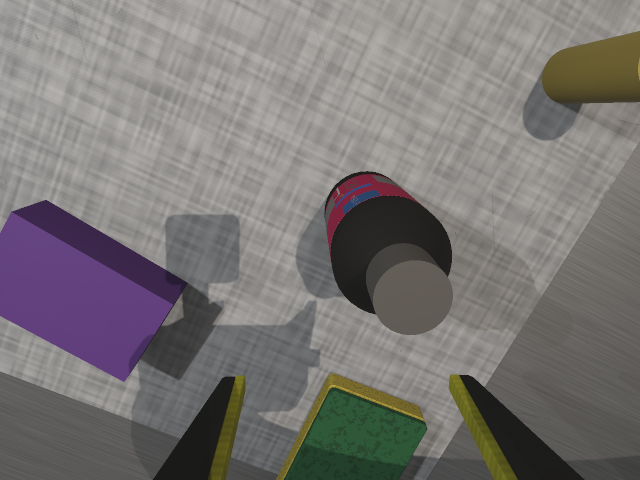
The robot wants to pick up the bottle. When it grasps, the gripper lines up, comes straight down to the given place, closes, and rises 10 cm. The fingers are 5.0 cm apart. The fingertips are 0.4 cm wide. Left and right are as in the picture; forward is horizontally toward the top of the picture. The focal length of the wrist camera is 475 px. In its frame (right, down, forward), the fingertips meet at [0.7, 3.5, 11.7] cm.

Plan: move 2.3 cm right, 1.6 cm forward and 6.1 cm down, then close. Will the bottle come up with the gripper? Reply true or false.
false

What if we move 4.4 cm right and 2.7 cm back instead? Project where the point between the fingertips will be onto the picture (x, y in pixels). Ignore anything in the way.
[511, 469]

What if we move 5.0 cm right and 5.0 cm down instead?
[480, 300]

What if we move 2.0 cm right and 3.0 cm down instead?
[404, 326]

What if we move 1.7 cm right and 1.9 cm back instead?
[413, 445]

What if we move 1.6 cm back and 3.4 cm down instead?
[338, 367]

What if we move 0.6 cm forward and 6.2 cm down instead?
[334, 273]

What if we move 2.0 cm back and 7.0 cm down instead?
[332, 328]
